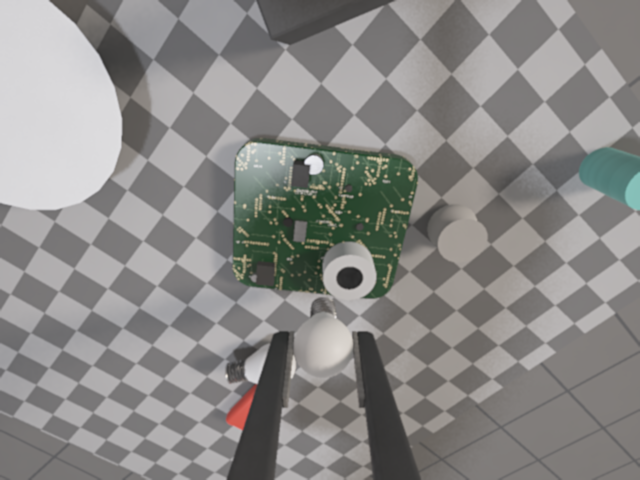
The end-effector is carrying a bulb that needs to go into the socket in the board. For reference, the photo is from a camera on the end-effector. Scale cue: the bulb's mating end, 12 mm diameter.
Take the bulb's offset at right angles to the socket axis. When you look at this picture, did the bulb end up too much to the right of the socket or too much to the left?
left

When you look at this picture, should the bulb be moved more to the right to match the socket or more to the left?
right

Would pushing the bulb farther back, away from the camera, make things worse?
Yes

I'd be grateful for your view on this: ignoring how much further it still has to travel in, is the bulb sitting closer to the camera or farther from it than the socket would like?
farther

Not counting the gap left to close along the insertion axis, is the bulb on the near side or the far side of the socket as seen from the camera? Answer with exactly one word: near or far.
far
